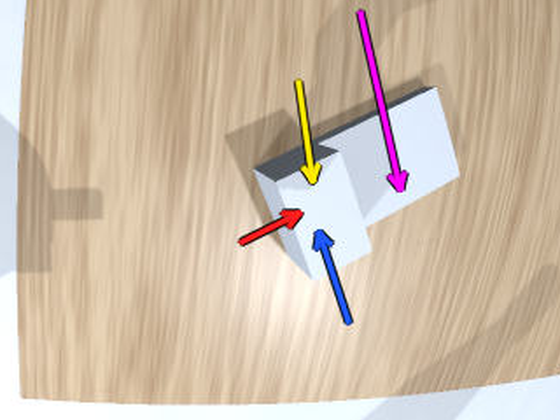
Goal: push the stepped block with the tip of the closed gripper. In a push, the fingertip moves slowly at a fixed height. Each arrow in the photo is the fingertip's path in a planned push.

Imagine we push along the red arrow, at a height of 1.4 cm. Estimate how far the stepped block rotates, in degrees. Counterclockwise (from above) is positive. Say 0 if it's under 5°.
0
